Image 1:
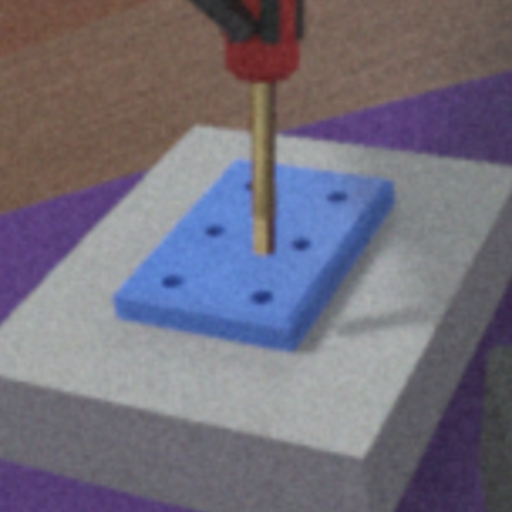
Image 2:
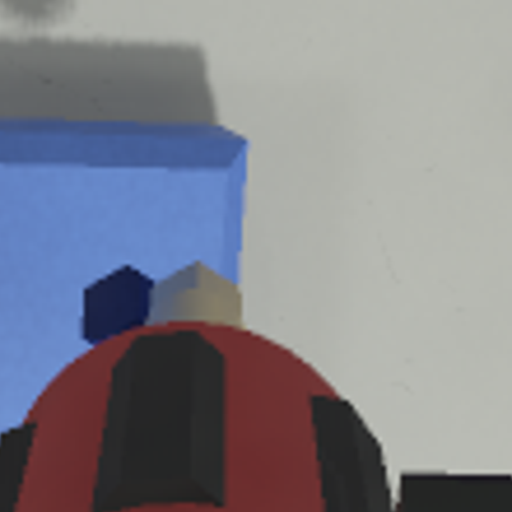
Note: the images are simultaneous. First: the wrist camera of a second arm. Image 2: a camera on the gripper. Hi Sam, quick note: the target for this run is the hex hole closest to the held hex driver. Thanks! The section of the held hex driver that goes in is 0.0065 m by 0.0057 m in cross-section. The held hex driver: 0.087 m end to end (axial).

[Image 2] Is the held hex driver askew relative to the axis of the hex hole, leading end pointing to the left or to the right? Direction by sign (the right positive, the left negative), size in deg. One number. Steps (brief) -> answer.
Leading end at (195, 309)
30 mm back along its center line: (191, 418)
If it were straight, that would be at (335, 410)
The difference has a component of 138.7 px to the left
At about 17.36 px/mm, that's 138.7 / 17.36 = 8.0 mm
Its tail end leans asin(8.0 / 30) = 15° that way, so its leading end points to the right
Final answer: 15
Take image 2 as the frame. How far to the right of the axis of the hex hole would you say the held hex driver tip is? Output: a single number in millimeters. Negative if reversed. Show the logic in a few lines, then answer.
Leading end at (195, 309), hex hole at (124, 314)
Gap along the axis ≈ 15.1 mm
Pushed straight in, it lands at (139, 269)
Its miss has a component of 15.1 px to the right
Scale that way ≈ 13.92 px/mm
Offset = 15.1 / 13.92 = 1.1 mm
Final answer: 1.1
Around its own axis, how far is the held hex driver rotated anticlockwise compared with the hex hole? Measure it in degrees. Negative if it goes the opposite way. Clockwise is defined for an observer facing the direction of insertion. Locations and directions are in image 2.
2
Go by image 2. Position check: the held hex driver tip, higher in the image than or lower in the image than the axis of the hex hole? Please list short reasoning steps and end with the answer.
Leading end at (195, 309), hex hole at (124, 314)
Gap along the axis ≈ 15.1 mm
Pushed straight in, it lands at (139, 269)
Its miss has a component of 44.0 px toward the top of the picture
Scale that way ≈ 14.34 px/mm
Offset = 44.0 / 14.34 = 3.1 mm
Final answer: Higher
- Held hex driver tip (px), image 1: (264, 253)
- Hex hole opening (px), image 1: (261, 297)
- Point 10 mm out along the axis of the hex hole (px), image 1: (257, 266)
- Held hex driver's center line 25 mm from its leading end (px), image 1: (263, 158)
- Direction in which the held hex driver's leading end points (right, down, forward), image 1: [0.00, 0.92, 0.40]
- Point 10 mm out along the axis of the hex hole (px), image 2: (160, 342)
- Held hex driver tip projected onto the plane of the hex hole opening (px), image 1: (271, 301)
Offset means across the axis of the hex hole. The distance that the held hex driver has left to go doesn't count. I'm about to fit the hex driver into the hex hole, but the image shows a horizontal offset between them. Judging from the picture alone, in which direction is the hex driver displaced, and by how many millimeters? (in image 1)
Right, 2.3 mm.
